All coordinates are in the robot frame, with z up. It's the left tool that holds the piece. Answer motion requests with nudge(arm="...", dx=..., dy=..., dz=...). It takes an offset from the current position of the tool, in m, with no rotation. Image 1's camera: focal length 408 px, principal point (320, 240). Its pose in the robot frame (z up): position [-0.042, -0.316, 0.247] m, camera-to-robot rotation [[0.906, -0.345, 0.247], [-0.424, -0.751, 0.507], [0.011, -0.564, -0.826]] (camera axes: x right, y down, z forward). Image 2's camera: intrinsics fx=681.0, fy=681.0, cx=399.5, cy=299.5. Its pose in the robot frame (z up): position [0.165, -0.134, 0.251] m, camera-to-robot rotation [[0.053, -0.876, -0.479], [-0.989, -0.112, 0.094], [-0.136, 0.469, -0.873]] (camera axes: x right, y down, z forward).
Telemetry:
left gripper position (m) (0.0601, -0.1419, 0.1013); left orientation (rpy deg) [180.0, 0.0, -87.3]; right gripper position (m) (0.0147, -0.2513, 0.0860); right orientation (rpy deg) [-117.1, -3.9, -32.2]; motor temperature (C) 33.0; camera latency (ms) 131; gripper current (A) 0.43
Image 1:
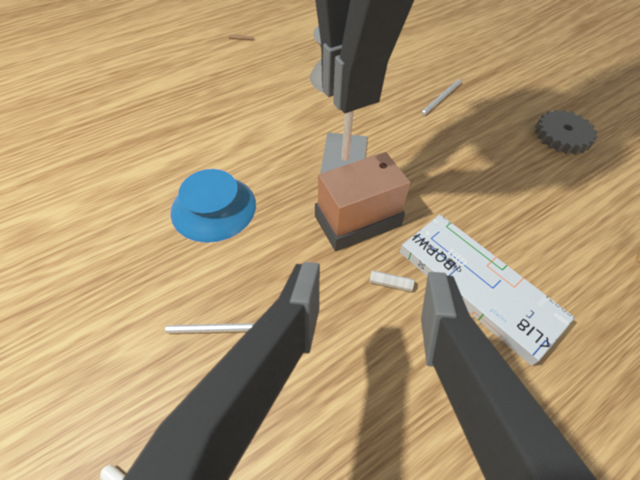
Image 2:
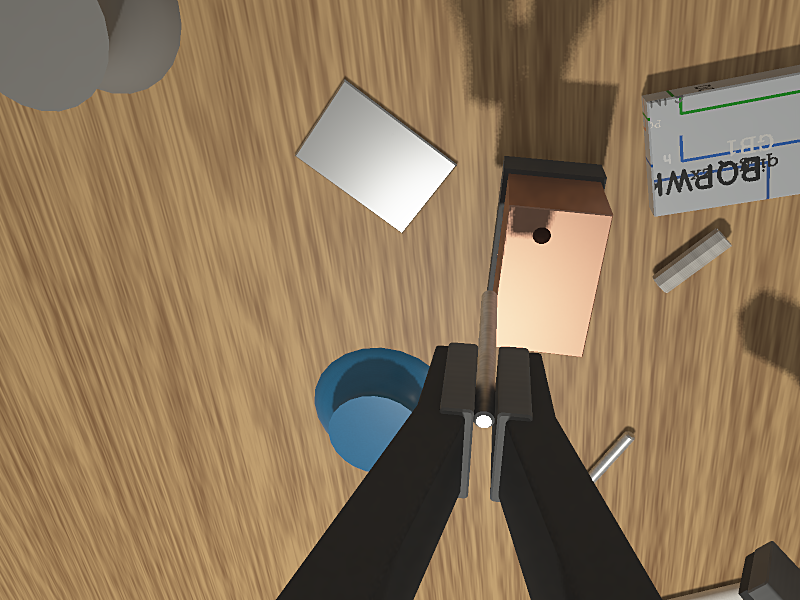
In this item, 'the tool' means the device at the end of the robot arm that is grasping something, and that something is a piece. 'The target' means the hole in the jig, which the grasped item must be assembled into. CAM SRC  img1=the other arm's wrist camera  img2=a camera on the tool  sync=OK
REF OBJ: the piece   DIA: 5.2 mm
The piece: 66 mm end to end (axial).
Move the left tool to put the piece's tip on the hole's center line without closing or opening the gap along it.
nudge(arm="left", dx=0.0219, dy=-0.0139, dz=0.0000)
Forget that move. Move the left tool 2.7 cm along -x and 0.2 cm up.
nudge(arm="left", dx=-0.0270, dy=0.0000, dz=0.0020)
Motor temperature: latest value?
33.0 C
